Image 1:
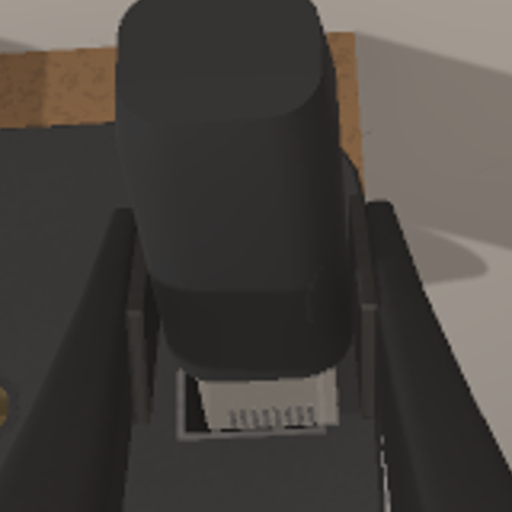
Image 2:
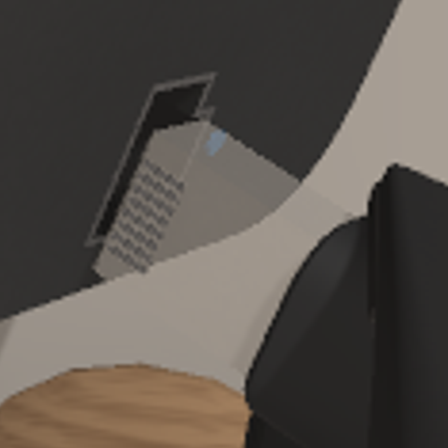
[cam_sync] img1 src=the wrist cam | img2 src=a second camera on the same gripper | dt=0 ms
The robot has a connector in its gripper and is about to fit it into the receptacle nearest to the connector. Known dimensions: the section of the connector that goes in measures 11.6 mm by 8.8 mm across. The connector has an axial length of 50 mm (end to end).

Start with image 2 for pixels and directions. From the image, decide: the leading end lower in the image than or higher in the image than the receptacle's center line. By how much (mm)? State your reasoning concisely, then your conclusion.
Leading end at (146, 192), receptacle at (150, 158)
Gap along the axis ≈ 1.1 mm
Pushed straight in, it lands at (134, 184)
Its miss has a component of 30.6 px down in the image
Scale that way ≈ 14.06 px/mm
Offset = 30.6 / 14.06 = 2.2 mm
Final answer: Lower, 2.2 mm

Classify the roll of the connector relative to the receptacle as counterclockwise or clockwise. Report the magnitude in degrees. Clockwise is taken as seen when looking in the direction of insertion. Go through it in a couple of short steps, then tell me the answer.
Across its leading end, its midline runs from (117, 260) to (176, 123)
Matched to the receptacle, that would run from (117, 260) to (176, 123)
So it's rolled about 0°
Final answer: 0 degrees

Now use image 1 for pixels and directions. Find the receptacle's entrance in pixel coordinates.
(250, 394)

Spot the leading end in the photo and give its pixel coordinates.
(272, 394)

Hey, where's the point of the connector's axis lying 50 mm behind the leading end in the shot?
(218, 53)

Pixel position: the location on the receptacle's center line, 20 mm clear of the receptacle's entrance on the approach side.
(230, 283)

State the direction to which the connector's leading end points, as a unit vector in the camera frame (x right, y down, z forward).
[0.08, 0.60, 0.80]

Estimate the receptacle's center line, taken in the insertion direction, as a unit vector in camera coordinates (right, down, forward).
[0.08, 0.60, 0.80]

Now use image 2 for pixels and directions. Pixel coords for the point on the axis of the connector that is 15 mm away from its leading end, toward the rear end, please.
(313, 305)

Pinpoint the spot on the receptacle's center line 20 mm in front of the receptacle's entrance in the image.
(376, 308)

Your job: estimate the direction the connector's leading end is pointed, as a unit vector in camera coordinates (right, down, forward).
[-0.80, -0.51, 0.32]

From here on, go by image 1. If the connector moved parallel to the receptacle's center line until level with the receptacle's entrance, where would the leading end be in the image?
(273, 400)

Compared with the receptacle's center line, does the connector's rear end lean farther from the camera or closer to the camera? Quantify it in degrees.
0 degrees
